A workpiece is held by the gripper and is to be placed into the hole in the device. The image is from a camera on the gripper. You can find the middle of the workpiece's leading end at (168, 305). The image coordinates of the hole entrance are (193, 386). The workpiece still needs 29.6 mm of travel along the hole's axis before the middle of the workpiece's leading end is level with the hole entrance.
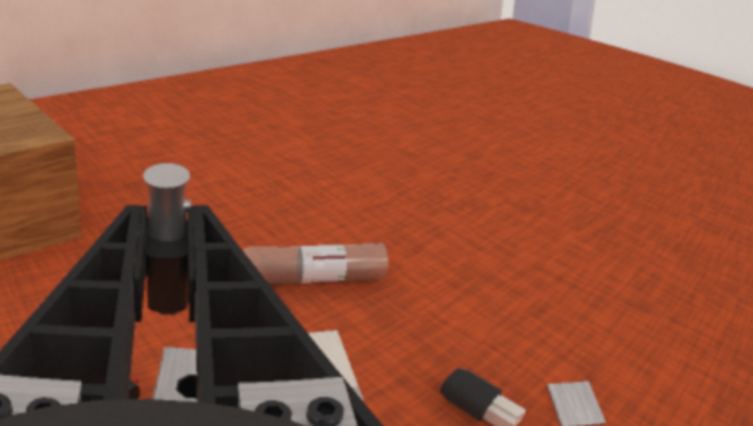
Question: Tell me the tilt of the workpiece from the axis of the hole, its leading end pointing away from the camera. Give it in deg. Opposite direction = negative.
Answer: 0.0

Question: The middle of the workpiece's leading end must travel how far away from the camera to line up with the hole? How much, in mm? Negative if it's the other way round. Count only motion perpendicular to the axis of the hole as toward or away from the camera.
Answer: -3

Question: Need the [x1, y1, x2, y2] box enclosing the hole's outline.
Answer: [177, 375, 209, 397]

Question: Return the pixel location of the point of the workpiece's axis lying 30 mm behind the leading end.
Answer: (167, 210)

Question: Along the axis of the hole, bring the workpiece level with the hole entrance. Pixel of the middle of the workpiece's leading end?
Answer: (169, 380)

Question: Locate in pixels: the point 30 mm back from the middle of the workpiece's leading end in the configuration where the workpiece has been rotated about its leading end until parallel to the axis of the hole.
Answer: (167, 210)

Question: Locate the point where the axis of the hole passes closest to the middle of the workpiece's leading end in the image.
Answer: (194, 311)
